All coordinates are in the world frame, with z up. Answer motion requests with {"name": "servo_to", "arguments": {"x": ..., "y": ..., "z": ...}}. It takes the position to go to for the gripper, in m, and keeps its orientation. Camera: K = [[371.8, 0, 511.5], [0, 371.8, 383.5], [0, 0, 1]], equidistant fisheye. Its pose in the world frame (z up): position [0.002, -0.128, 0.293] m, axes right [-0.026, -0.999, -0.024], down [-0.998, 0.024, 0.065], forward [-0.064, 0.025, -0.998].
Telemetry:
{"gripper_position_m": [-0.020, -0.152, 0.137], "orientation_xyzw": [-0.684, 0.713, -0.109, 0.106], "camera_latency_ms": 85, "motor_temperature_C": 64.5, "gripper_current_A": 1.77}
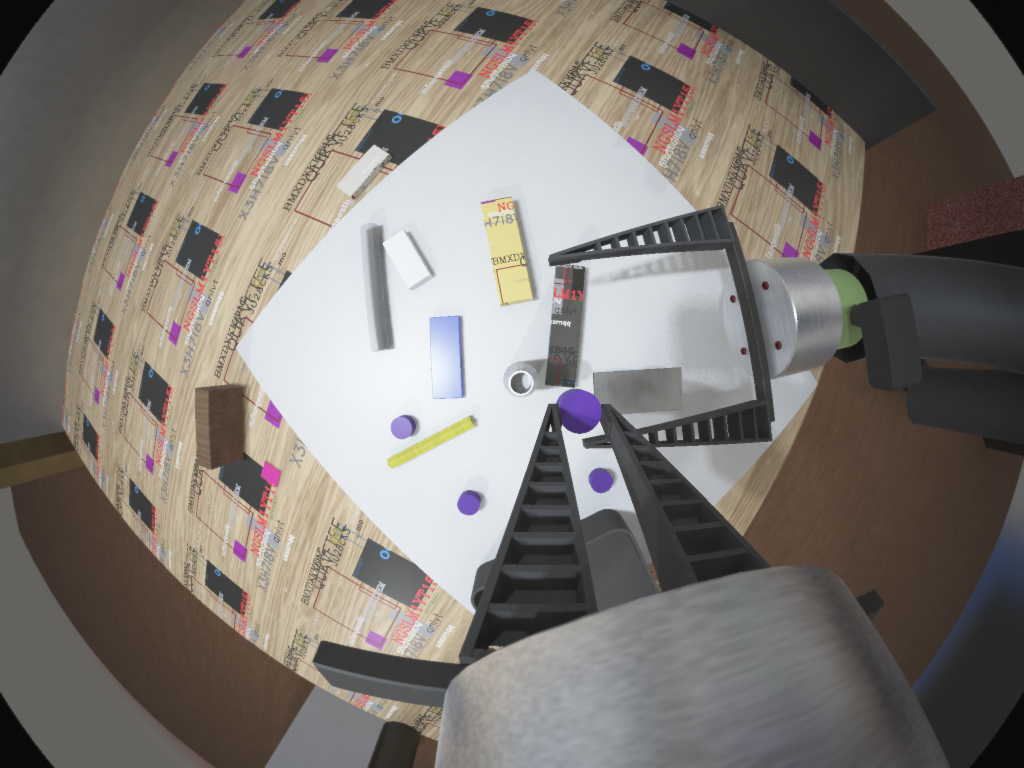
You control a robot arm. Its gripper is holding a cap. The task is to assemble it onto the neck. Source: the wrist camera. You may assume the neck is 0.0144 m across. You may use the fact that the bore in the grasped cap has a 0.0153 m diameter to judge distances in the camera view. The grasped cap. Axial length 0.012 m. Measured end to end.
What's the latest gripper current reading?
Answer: 1.77 A

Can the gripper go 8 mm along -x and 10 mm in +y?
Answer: {"name": "servo_to", "arguments": {"x": -0.028, "y": -0.142, "z": 0.137}}

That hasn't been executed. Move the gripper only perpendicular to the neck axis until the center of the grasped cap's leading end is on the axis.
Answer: {"name": "servo_to", "arguments": {"x": -0.010, "y": -0.128, "z": 0.137}}
